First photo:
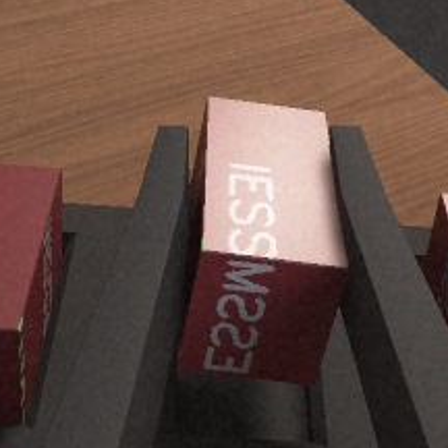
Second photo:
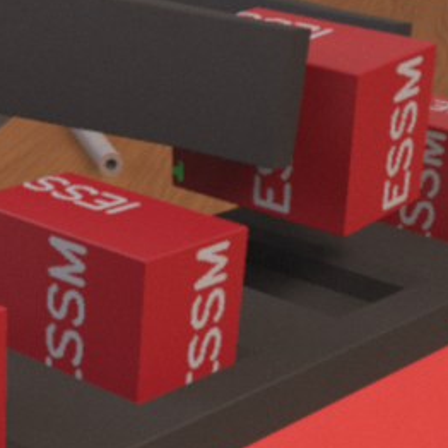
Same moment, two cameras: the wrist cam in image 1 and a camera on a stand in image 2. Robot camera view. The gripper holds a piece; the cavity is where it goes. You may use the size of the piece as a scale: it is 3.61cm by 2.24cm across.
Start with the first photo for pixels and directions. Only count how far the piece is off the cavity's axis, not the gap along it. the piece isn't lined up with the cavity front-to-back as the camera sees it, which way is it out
forward, toward the camera
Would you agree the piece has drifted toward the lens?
Yes
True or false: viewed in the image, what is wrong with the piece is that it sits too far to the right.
False
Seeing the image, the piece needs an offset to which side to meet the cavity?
The right
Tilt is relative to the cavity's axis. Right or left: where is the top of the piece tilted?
right
